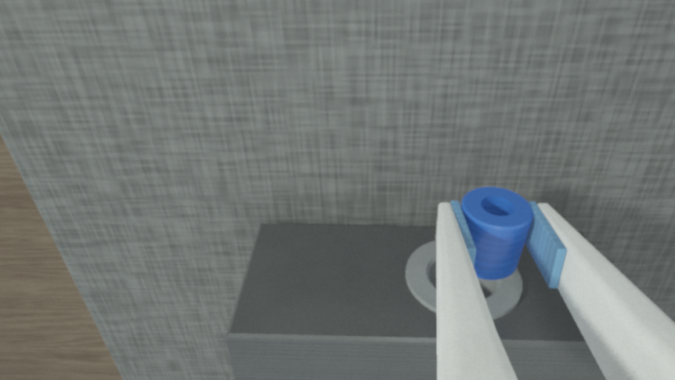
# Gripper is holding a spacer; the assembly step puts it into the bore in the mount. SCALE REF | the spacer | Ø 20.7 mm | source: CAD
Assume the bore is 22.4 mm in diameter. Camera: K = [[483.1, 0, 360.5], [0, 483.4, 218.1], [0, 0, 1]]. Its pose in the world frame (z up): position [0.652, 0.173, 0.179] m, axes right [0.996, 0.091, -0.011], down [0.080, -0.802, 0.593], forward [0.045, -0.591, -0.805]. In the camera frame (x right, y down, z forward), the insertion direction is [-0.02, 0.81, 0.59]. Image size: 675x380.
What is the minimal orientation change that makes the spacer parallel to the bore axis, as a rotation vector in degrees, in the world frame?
[-2, 0, 0]

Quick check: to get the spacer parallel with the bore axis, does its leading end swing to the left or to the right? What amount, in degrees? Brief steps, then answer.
Leading end at (484, 256)
20 mm back along its center line: (497, 207)
If it were straight, that would be at (496, 205)
The difference has a component of 1.2 px to the right
At about 3.51 px/mm, that's 1.2 / 3.51 = 0.3 mm
Its back end leans asin(0.3 / 20) = 1° that way, so its leading end points to the left
Answer: right, 1°

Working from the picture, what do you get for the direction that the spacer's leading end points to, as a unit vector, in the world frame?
[0.06, -1.00, -0.04]
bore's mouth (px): (463, 274)
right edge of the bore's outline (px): (497, 282)
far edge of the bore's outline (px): (468, 253)
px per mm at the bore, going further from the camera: 2.0
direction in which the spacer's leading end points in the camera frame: [-0.03, 0.78, 0.63]

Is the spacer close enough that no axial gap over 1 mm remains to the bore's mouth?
no
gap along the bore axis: 8.3 mm
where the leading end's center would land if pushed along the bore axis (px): (480, 275)
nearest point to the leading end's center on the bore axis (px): (467, 255)
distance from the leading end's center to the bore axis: 5.5 mm
